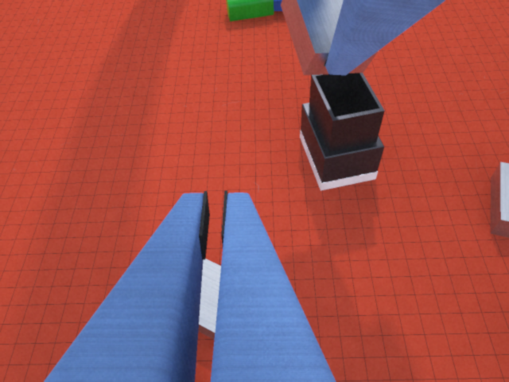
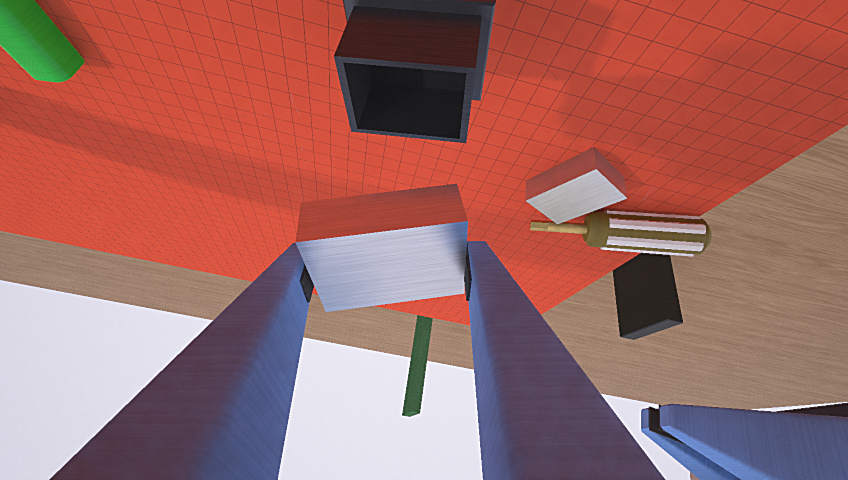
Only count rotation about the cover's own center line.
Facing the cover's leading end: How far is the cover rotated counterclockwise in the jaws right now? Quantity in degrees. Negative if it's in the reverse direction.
-2
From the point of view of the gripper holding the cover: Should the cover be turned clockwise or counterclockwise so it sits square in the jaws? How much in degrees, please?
2° clockwise
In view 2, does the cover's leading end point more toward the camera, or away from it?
Away
